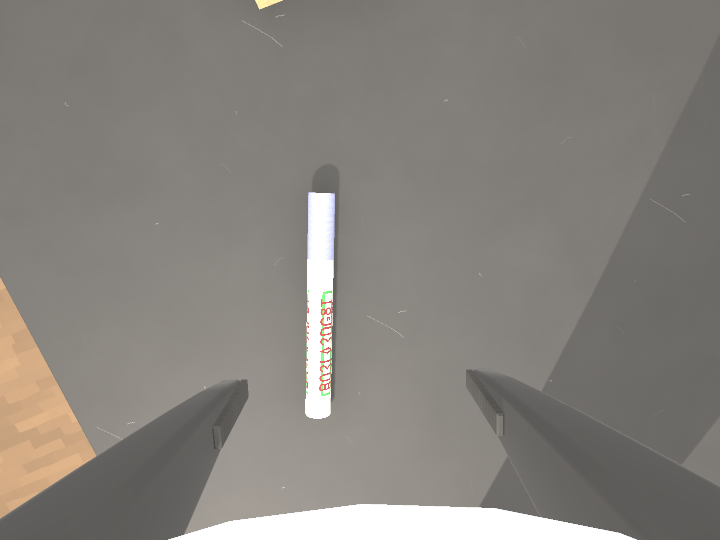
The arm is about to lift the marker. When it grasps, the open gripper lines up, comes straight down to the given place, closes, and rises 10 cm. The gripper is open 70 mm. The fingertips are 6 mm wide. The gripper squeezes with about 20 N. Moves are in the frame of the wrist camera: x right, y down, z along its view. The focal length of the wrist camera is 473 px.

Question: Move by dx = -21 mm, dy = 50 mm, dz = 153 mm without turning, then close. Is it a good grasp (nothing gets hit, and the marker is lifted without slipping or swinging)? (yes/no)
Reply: yes

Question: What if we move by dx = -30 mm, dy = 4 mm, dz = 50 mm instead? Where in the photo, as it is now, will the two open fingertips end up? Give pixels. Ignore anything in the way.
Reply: [205, 368] and [369, 360]

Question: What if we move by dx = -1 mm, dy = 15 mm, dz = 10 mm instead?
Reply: [250, 425] and [455, 416]

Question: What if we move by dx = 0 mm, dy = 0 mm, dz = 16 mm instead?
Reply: [258, 376] and [455, 368]

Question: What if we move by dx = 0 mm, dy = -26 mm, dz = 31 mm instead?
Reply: [267, 300] and [447, 293]
